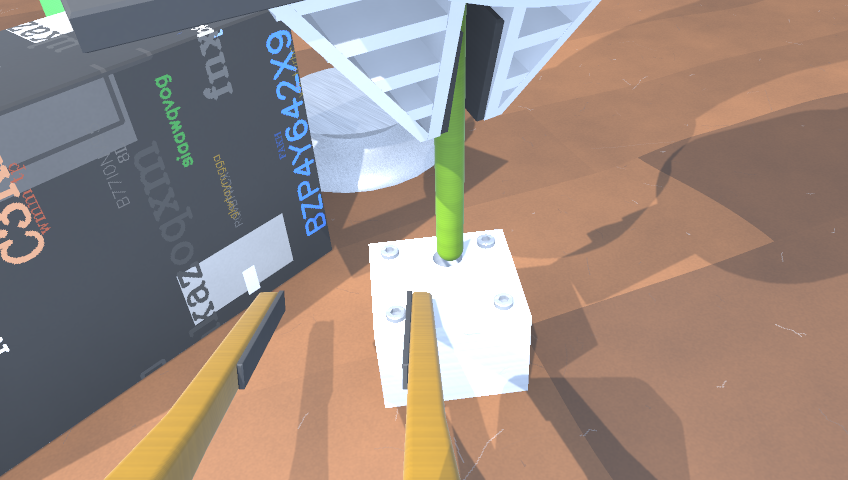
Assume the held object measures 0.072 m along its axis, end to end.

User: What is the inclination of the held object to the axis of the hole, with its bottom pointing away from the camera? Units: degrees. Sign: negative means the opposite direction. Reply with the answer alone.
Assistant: 2
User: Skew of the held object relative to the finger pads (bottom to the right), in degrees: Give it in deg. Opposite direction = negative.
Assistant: -1
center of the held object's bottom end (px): (449, 257)
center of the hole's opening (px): (447, 257)
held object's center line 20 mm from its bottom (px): (449, 194)
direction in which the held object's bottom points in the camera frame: [0.03, 0.78, 0.63]
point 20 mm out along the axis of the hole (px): (444, 193)
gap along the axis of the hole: 0 mm
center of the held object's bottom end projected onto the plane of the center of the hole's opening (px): (450, 258)
